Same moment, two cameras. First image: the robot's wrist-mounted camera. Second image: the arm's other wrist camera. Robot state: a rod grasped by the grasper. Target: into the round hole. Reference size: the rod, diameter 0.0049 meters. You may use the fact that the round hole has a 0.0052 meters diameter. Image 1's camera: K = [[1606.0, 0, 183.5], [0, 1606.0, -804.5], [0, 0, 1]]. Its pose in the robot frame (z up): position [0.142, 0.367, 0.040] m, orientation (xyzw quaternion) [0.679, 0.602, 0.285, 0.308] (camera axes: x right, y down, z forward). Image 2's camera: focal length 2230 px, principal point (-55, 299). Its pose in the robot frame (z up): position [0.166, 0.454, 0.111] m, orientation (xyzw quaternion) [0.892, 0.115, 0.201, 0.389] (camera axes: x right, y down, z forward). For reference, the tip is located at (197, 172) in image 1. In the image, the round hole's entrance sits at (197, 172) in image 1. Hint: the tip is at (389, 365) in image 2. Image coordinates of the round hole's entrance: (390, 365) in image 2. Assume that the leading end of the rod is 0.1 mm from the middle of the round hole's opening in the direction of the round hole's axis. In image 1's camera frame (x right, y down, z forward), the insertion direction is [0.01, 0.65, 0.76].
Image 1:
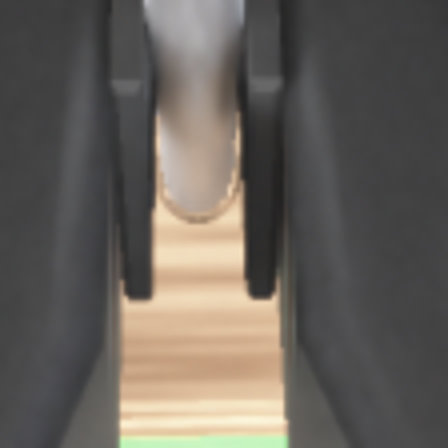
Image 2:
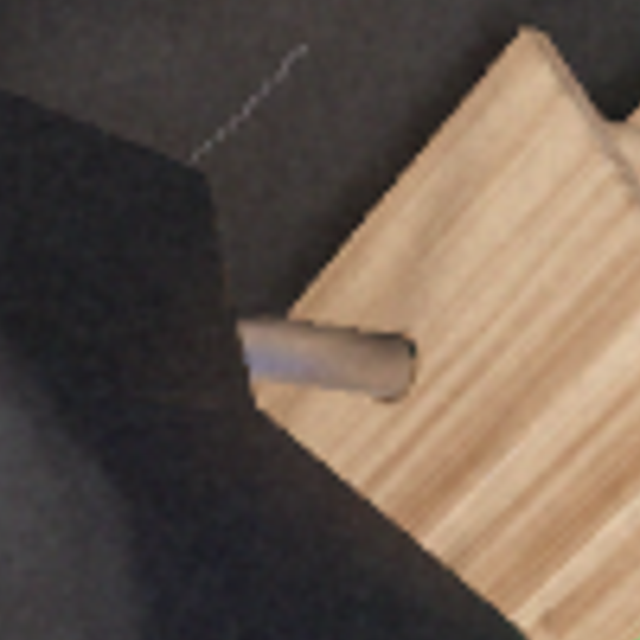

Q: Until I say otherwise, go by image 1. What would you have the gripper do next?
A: It's lined up and straight, so push it straight in.
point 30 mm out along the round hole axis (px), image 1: (196, 75)
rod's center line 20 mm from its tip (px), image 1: (196, 112)
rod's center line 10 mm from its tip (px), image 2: (287, 351)
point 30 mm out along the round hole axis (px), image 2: (65, 321)
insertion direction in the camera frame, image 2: [0.85, 0.12, 0.51]
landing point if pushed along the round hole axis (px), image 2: (390, 365)
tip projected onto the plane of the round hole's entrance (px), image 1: (197, 172)
